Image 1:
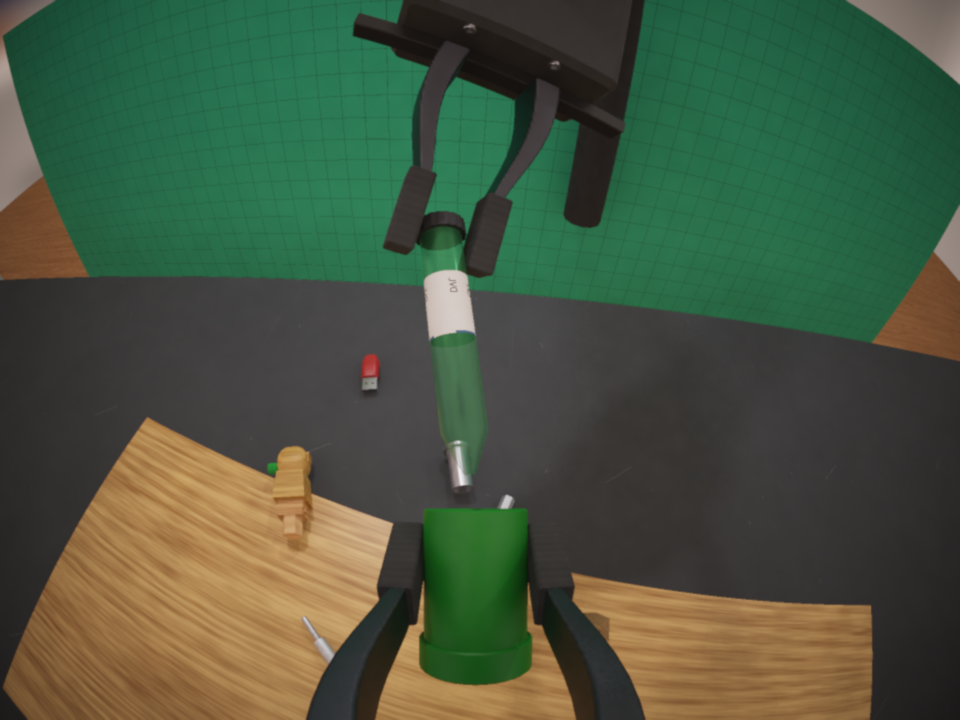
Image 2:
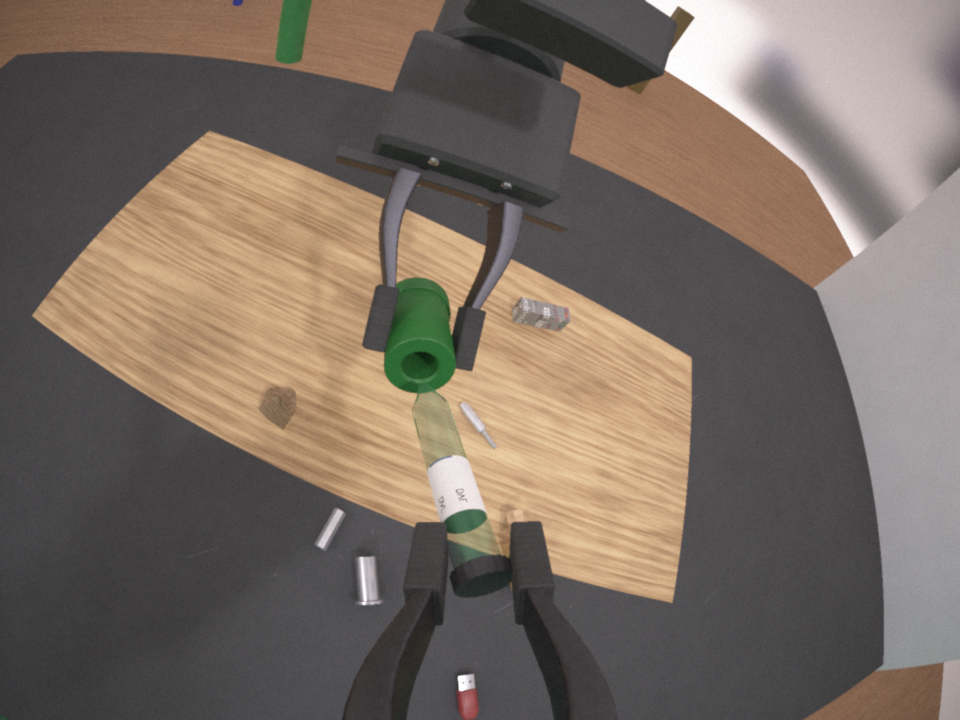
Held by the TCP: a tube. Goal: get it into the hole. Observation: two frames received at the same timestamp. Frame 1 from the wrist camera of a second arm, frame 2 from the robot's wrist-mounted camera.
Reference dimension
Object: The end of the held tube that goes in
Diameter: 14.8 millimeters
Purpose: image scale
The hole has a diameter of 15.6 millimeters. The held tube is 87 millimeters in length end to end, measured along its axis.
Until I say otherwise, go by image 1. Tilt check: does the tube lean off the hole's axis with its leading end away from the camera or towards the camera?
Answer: away
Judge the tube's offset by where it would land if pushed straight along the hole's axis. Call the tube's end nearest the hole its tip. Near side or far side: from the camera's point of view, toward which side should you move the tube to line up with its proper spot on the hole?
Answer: Near side
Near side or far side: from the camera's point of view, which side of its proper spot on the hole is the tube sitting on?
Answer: Far side
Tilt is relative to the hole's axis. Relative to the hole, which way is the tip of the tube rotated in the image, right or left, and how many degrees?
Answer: Right, 8 degrees
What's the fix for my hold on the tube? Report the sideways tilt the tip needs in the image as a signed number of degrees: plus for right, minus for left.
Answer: -8°
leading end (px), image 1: (470, 474)
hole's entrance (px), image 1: (475, 509)
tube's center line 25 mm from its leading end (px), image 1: (459, 394)
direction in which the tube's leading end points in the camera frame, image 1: [0.13, 0.96, -0.26]
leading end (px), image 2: (424, 387)
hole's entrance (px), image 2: (419, 367)
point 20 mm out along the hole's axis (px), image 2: (422, 400)
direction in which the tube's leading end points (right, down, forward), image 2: [-0.27, -0.61, 0.74]
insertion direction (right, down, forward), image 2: [-0.14, -0.63, 0.77]
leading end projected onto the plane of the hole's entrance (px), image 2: (423, 370)
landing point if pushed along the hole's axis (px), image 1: (469, 509)
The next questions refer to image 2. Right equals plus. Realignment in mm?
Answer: -1.3 mm
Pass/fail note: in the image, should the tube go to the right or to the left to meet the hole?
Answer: To the left
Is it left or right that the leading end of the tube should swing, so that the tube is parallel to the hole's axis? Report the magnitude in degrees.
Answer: 8° right
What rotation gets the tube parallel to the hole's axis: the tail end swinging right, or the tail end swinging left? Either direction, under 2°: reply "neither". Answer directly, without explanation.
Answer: left
